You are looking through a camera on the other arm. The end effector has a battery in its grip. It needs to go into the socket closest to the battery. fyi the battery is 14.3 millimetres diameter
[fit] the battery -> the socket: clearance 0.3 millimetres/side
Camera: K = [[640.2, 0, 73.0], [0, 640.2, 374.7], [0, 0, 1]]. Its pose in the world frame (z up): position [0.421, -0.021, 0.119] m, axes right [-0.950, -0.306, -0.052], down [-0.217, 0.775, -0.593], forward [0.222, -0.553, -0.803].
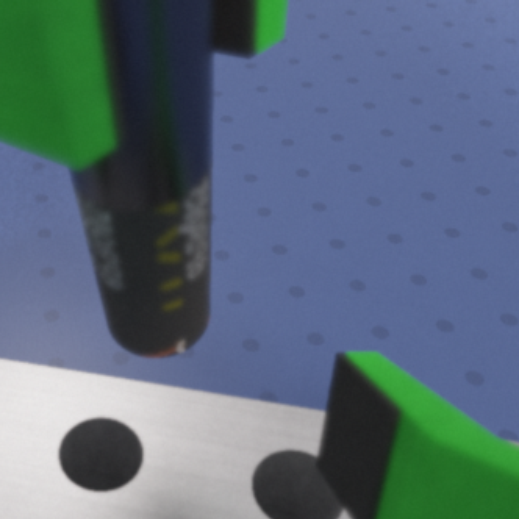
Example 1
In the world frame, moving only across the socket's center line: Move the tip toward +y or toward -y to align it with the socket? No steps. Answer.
+y

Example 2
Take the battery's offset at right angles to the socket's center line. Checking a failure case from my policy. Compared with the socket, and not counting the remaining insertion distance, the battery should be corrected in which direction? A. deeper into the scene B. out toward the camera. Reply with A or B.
B

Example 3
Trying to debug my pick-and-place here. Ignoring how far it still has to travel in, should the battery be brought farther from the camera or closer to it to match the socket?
Closer

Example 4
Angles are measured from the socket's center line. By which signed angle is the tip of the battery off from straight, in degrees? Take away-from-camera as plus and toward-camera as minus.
+9°

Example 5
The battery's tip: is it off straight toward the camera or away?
Away, by 9°.

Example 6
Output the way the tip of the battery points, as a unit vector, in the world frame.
[-0.08, -0.17, -0.98]

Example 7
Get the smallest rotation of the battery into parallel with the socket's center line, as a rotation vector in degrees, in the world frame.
[10, -4, 0]

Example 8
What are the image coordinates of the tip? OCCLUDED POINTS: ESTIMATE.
(157, 315)

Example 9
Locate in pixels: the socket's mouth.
(100, 453)

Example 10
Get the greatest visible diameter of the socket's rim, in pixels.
86

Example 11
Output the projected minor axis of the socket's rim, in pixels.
75

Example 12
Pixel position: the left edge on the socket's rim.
(57, 451)

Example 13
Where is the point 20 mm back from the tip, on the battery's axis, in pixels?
(146, 217)

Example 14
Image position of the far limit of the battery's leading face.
(156, 273)

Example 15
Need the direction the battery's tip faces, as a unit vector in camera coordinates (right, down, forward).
[0.18, 0.47, 0.87]

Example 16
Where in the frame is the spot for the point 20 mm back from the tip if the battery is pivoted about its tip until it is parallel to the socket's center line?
(167, 197)

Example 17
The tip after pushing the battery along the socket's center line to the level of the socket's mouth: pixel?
(148, 425)
